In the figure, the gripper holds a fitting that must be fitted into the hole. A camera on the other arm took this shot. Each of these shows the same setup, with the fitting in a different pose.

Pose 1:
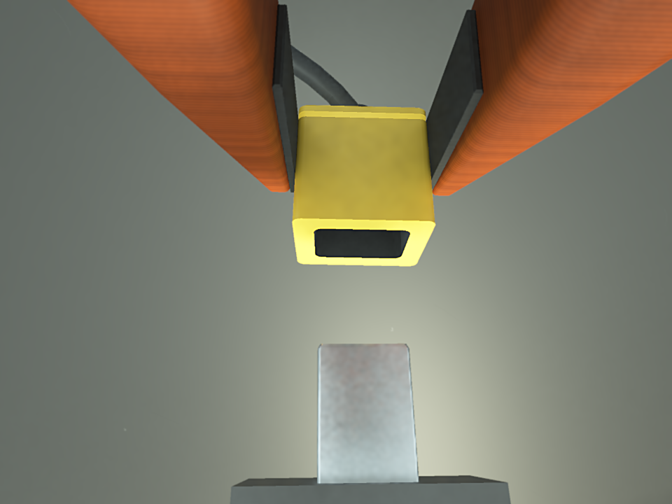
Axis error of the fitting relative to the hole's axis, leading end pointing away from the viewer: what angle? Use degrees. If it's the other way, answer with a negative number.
0
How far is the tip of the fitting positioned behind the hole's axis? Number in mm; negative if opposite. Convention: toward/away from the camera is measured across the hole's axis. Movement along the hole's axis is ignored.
2.2
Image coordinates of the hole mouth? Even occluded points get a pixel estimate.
(360, 244)
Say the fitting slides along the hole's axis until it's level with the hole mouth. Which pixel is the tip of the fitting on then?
(359, 249)
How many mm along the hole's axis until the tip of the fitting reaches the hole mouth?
19.7 mm

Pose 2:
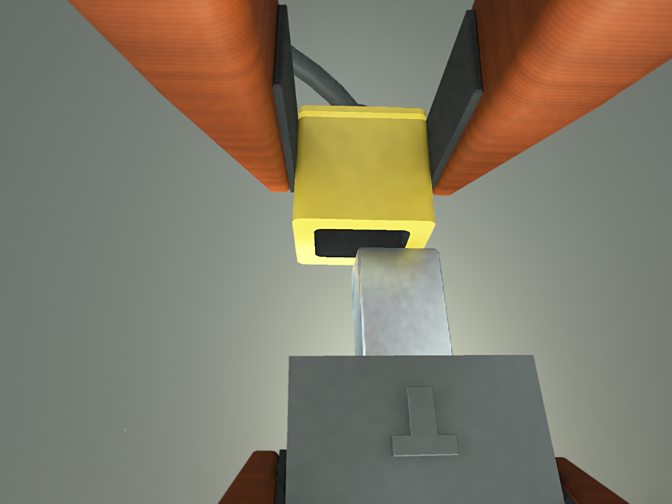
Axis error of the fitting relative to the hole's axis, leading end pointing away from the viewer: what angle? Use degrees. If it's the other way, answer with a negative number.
2
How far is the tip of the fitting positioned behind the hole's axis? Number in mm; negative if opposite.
3.9
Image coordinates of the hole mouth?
(360, 244)
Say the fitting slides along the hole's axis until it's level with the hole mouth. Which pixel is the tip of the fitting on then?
(392, 251)
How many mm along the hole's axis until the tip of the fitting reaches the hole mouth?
1.7 mm

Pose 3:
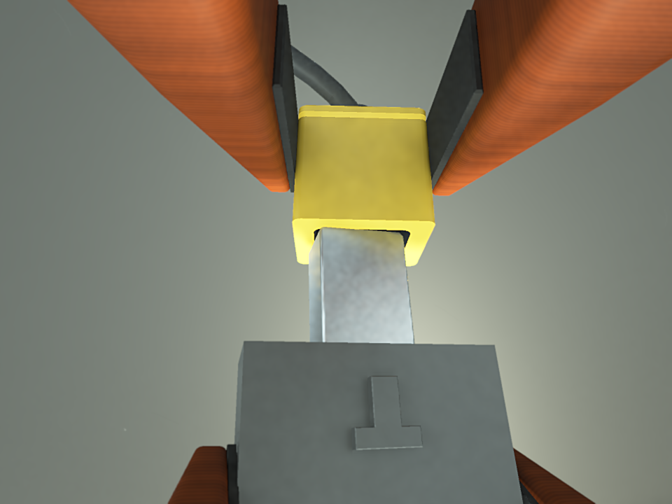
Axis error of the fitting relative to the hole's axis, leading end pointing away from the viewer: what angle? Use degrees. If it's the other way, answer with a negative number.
0
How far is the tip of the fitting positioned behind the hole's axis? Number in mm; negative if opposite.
-2.4
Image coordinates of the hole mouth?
(360, 244)
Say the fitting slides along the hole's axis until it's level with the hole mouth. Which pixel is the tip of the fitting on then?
(354, 239)
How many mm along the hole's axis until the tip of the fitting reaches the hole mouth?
0.6 mm

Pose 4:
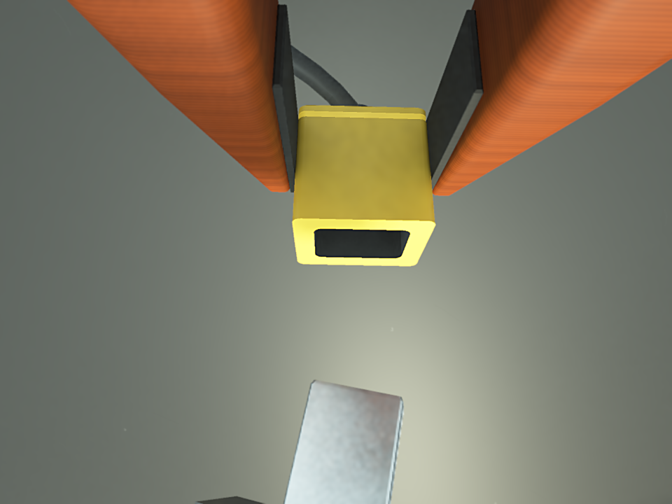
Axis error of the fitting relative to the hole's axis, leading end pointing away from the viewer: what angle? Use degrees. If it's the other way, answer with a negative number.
1
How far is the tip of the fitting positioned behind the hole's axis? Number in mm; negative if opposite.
2.6
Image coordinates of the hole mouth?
(360, 244)
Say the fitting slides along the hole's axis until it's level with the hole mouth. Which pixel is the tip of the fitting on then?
(358, 250)
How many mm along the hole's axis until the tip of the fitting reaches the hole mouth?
27.1 mm

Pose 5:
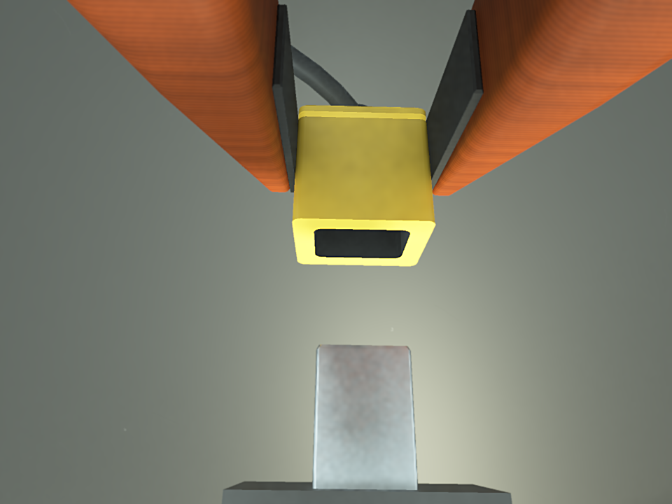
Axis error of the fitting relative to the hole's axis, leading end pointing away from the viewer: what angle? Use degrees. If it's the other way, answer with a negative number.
0
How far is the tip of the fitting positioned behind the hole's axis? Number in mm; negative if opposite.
0.0
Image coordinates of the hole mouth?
(360, 244)
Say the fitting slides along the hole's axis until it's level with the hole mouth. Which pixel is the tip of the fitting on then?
(360, 244)
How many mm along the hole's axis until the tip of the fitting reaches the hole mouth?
20.5 mm

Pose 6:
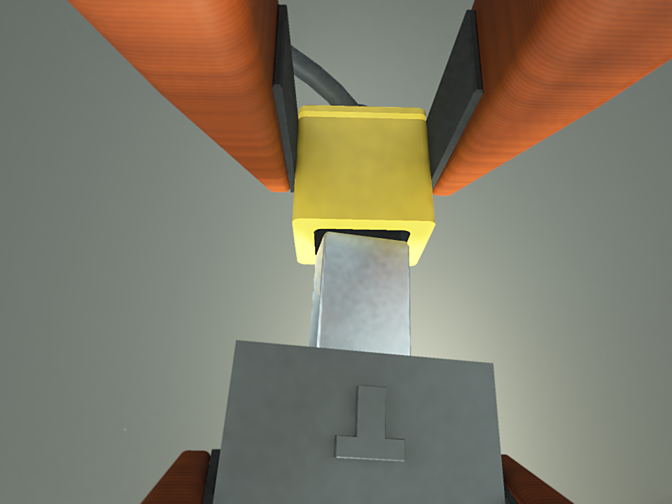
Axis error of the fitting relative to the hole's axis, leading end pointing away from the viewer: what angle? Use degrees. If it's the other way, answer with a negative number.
0
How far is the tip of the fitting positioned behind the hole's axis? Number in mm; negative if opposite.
-2.1
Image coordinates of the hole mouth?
(360, 244)
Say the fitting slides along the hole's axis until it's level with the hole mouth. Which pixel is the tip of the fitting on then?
(360, 240)
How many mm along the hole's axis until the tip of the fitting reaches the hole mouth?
1.7 mm

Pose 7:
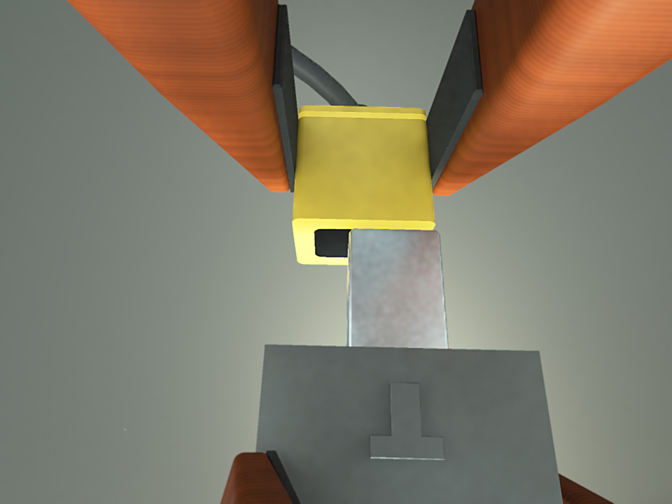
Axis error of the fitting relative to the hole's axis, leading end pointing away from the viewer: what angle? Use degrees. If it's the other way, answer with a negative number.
0
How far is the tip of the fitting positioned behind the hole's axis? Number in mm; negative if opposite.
-4.2
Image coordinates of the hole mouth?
(360, 244)
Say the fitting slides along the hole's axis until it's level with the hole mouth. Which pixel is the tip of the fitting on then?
(390, 234)
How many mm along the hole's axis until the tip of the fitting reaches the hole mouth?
1.6 mm

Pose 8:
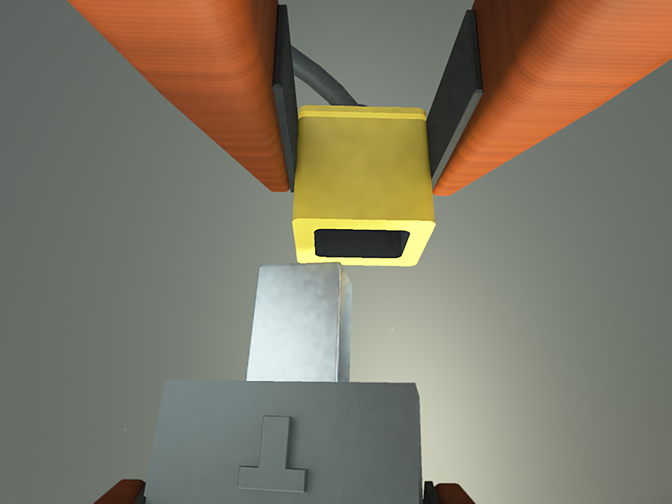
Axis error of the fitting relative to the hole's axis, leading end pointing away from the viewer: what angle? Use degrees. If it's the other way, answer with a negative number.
0
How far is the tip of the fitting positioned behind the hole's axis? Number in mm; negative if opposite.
0.7
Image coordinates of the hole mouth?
(360, 244)
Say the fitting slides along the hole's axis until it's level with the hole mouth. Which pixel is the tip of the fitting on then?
(308, 245)
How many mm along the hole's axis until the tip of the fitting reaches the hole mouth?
5.8 mm
